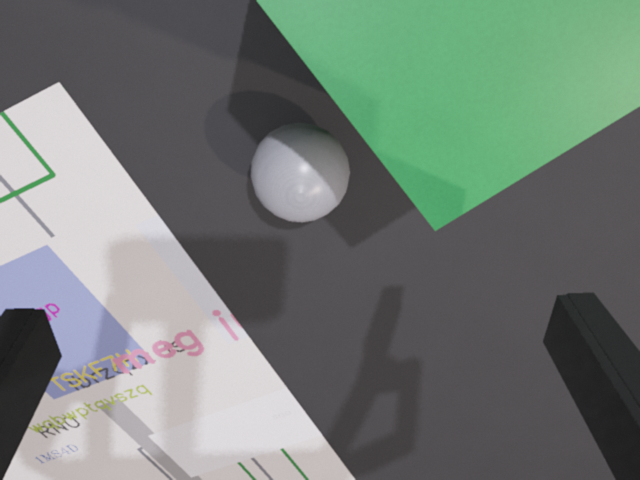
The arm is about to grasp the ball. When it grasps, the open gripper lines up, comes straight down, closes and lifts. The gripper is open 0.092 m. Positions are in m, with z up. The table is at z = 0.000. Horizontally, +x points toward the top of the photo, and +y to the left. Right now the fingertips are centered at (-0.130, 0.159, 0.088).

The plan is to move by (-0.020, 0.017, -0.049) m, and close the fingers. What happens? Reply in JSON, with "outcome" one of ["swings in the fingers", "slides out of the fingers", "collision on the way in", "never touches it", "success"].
{"outcome": "never touches it"}

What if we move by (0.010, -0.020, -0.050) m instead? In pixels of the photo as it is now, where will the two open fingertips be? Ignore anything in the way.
(197, 160) and (558, 153)

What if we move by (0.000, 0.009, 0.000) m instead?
(6, 333) and (502, 319)
